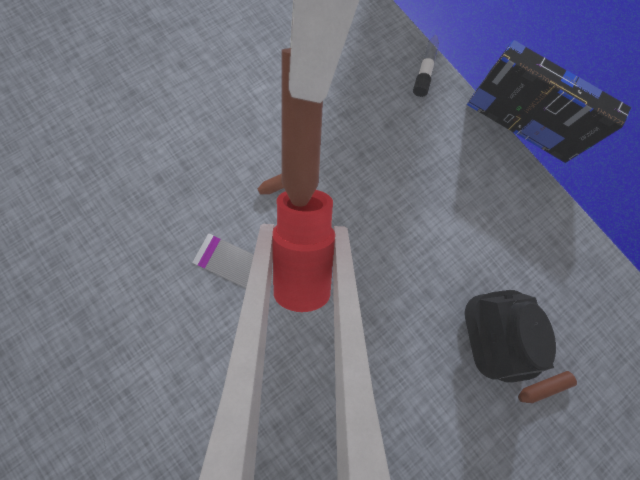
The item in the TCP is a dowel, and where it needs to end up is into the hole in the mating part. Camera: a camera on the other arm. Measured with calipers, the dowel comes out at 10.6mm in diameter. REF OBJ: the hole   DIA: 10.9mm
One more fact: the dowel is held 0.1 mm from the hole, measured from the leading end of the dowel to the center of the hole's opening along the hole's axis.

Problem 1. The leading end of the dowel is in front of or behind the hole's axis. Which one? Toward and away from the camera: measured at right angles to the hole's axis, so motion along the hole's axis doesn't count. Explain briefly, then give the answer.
Tip at (299, 202), hole at (305, 200)
Gap along the axis ≈ 0.1 mm
Pushed straight in, it lands at (299, 203)
Its miss has a component of 2.7 px toward the viewer
Scale that way ≈ 1.58 px/mm
Offset = 2.7 / 1.58 = 1.7 mm
Answer: in front
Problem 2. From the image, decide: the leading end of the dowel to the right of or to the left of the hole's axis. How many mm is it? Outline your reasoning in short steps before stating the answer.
Tip at (299, 202), hole at (305, 200)
Gap along the axis ≈ 0.1 mm
Pushed straight in, it lands at (299, 203)
Its miss has a component of 5.2 px to the left
Scale that way ≈ 3.37 px/mm
Offset = 5.2 / 3.37 = 1.5 mm
Answer: left, 1.5 mm
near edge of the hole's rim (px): (304, 209)
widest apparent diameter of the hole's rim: 36 px
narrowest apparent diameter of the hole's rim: 17 px
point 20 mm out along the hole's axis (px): (307, 134)
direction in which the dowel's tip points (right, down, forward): [-0.05, 0.84, 0.55]
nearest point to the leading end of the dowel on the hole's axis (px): (305, 200)
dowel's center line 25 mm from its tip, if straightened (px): (301, 117)
